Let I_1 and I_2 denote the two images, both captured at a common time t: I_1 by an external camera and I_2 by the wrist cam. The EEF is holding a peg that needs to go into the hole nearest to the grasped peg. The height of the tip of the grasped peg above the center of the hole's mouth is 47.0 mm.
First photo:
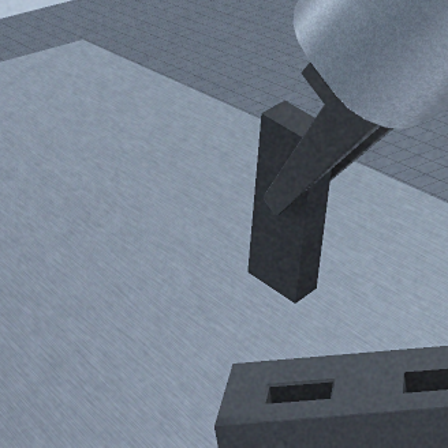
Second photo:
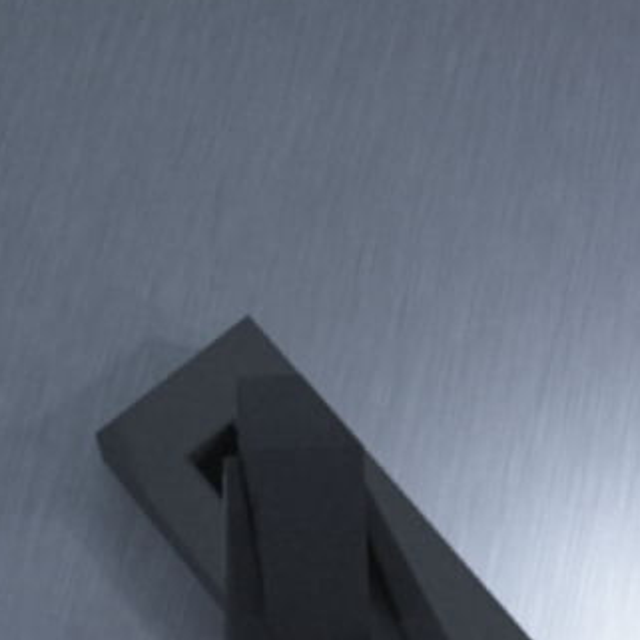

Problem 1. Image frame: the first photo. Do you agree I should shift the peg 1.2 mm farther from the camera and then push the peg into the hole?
Not yet. That move goes the wrong way. Tilt the peg's upper end 11° left and 18° farther from the camera, pivoting on its tip. Twist it 36° counterclockwise, as seen from its upper end. Move the peg 1.2 mm closer to the camera. Then slide it straight in.
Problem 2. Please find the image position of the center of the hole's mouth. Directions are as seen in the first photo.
[299, 391]
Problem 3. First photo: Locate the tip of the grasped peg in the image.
[282, 280]
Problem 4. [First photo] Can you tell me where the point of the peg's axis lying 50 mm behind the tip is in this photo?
[293, 175]
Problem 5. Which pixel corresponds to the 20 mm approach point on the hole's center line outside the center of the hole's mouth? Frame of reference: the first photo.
[291, 345]
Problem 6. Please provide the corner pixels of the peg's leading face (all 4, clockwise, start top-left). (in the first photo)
[247, 272], [269, 257], [316, 288], [295, 303]
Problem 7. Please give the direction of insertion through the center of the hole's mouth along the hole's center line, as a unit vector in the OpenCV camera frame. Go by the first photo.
[0.13, 0.94, 0.33]
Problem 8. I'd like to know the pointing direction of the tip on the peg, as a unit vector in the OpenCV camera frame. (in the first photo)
[-0.11, 0.81, 0.57]
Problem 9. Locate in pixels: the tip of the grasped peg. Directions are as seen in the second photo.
[271, 439]
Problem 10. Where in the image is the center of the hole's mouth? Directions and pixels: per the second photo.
[244, 480]
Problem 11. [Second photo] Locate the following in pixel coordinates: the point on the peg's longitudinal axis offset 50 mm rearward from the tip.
[295, 501]
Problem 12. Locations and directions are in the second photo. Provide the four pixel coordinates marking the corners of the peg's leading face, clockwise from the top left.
[235, 377], [301, 373], [306, 501], [241, 503]
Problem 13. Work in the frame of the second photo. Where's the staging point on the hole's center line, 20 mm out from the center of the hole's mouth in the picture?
[252, 466]
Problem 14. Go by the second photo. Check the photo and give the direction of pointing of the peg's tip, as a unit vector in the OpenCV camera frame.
[0.09, -0.11, 0.99]
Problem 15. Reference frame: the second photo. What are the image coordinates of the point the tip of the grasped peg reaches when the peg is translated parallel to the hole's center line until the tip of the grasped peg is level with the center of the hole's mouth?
[249, 477]
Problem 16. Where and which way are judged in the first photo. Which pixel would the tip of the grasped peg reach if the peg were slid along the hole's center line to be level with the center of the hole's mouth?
[299, 389]
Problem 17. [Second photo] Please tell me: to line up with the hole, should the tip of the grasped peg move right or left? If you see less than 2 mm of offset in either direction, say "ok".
ok
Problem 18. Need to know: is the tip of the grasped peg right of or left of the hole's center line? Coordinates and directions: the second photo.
Right
